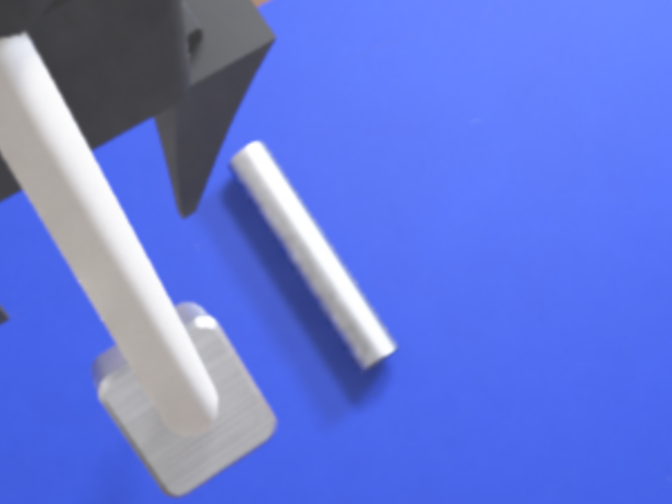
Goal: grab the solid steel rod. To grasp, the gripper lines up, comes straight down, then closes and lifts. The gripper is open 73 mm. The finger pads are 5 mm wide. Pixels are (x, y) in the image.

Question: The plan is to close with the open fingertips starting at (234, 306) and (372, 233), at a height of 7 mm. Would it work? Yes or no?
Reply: Yes
